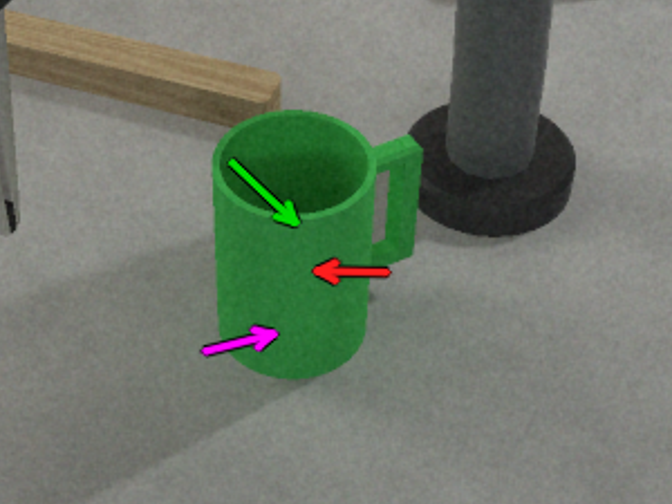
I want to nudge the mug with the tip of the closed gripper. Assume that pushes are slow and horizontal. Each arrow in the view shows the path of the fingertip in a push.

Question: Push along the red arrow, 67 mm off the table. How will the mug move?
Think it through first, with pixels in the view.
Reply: The push goes from [386, 272] to [317, 271].
In the view, it goes mostly left.
The center of mass is at [305, 250]. Projected to the push's height, it's at [306, 217].
The push's line passes below the center of mass.
Pushing left, below the center of mass, turns it clockwise.
Answer: It slides, and turns clockwise by about 20° (seen from above).
